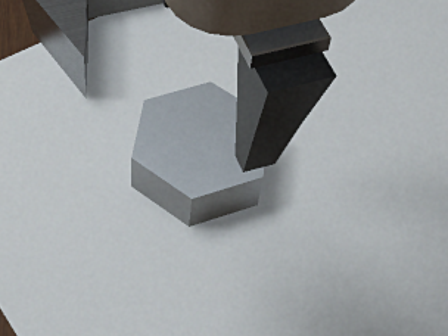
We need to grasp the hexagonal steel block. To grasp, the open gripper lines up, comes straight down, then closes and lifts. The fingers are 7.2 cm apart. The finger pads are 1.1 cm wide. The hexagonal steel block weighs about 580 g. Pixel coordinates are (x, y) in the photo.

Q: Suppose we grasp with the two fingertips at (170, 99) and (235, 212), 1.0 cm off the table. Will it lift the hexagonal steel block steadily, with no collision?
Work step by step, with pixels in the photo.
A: Way in: clear.
The fingers overlap it by 1.3 cm from their tips.
Width at the pads: 6.0 cm
Once gripped, the pads press on it head-on.
Weight: about 580 g
Center of mass: (200, 151), 0.1 cm horizontally from the middle of where it's gripped
The pads can hold that.
Answer: Yes.
